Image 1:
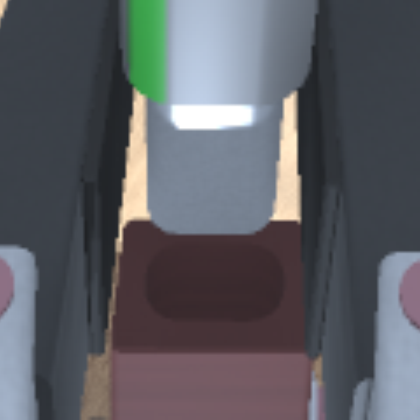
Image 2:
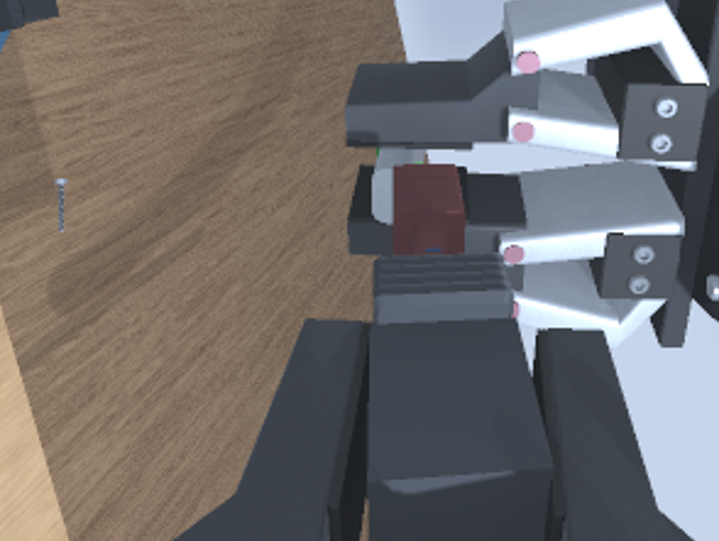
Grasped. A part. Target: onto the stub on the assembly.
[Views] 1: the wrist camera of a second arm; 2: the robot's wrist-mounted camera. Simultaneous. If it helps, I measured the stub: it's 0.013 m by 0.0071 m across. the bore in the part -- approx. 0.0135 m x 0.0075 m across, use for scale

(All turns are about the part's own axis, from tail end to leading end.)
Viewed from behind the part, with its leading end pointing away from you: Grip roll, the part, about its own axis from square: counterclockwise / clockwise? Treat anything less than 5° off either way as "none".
none

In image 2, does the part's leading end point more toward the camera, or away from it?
away
